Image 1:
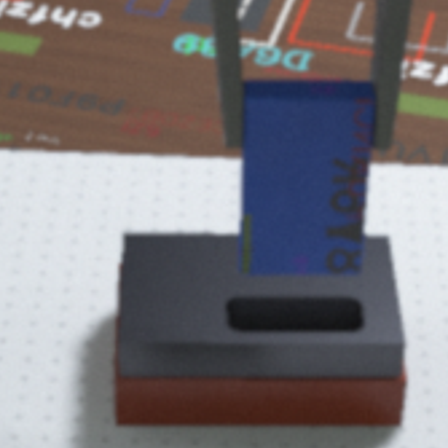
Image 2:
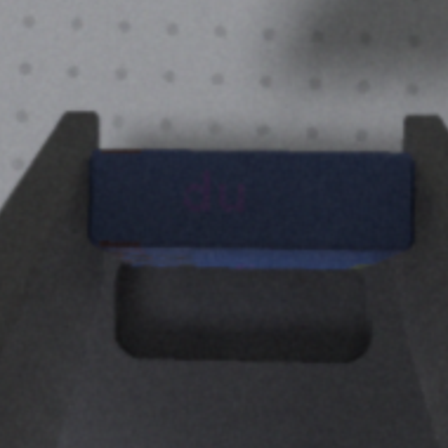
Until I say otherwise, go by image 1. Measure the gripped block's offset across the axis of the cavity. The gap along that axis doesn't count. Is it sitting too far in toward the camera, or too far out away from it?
Too far in toward the camera
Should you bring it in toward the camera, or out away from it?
Out away from it
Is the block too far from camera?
No
